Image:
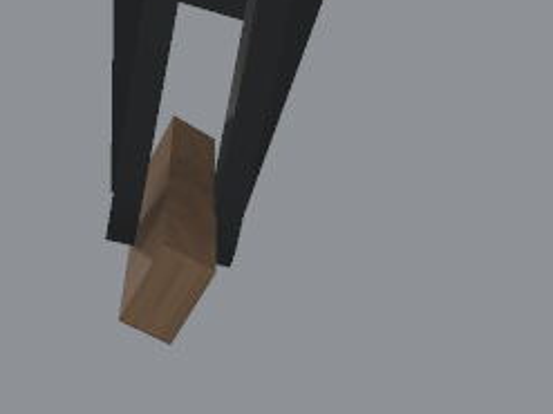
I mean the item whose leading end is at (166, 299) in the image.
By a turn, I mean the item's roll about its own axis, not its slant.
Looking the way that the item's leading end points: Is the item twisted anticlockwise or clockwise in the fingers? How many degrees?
Anticlockwise, 16 degrees
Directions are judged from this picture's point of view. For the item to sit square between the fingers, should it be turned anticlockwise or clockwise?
Anticlockwise
